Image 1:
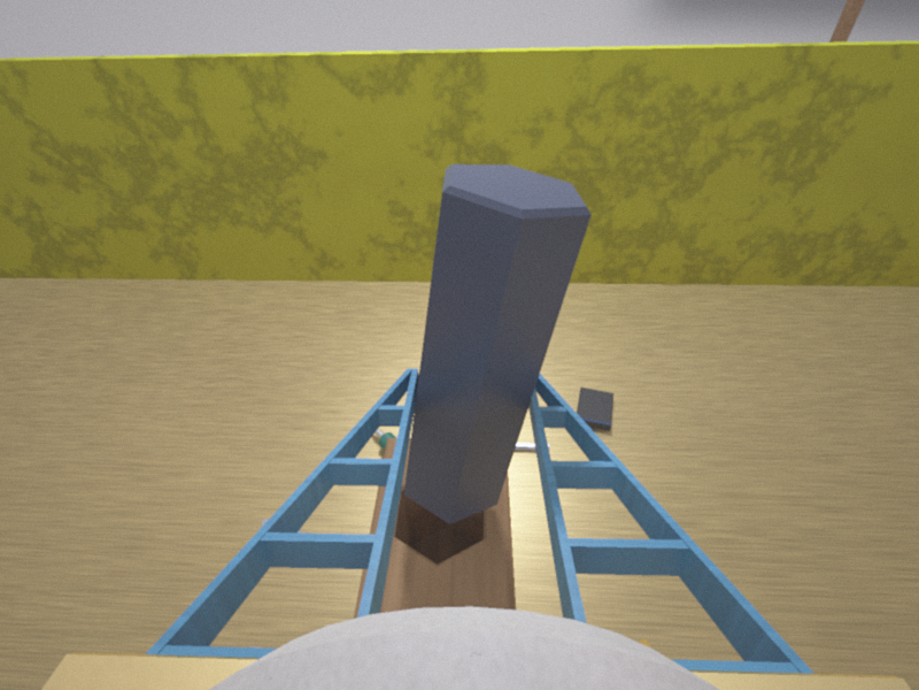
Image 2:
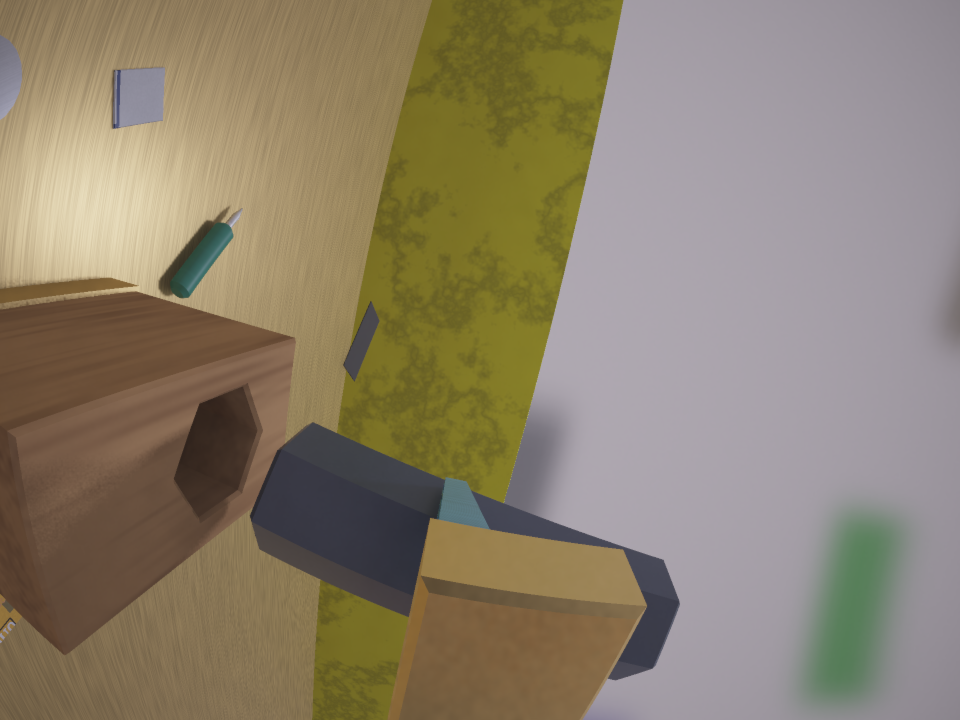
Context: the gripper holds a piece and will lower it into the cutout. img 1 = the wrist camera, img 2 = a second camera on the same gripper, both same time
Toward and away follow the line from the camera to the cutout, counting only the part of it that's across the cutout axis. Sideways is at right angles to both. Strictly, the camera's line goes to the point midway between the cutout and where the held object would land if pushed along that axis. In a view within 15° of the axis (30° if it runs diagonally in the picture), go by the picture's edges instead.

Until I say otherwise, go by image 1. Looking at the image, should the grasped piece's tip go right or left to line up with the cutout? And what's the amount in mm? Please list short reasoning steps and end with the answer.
Tip at (451, 479), cutout at (440, 512)
Gap along the axis ≈ 15.1 mm
Pushed straight in, it lands at (452, 504)
Its miss has a component of 12.3 px right
Scale that way ≈ 2.95 px/mm
Offset = 12.3 / 2.95 = 4.2 mm
So: left, 4.2 mm

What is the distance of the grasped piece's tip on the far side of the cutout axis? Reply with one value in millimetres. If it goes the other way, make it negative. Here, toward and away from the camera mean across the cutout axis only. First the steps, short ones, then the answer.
Image 1: tip at (451, 479), cutout at (440, 512)
Image 2: tip at (280, 484), cutout at (222, 453)
Let g be the gap along the axis, d the offset away from image 1's camera, and s the offset to the right in image 1
s ≈ 4.2 mm
In image 1 it looks 9.5 mm out along the axis: 0.49 g + 0.87 d - 0.02 s = 9.5
In image 2 it looks 15.2 mm out along the axis: 0.84 g + 0.41 d + 0.35 s = 15.2
Solving: g = 15.1 mm, d = 2.5 mm
So: 2.5

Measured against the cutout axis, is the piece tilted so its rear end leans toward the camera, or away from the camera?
away

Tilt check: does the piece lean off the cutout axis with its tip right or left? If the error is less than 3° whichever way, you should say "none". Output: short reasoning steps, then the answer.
Tip at (451, 479)
50 mm back along its center line: (477, 356)
If it were straight, that would be at (445, 365)
The difference has a component of 34.1 px right
At about 3.95 px/mm, that's 34.1 / 3.95 = 8.6 mm
Its rear end leans asin(8.6 / 50) = 10° that way, so its tip points left
So: left
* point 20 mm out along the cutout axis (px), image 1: (437, 479)
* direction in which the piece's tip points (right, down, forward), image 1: [-0.14, 0.81, 0.57]
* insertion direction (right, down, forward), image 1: [0.02, 0.76, 0.65]
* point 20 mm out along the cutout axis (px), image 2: (293, 482)
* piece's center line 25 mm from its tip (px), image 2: (378, 529)
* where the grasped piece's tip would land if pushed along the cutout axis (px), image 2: (229, 462)

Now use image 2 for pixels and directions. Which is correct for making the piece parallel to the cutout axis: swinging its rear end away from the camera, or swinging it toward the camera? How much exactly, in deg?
toward, 10°

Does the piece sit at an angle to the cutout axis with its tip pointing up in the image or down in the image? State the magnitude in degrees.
up, 5°

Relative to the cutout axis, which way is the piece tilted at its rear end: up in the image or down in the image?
down
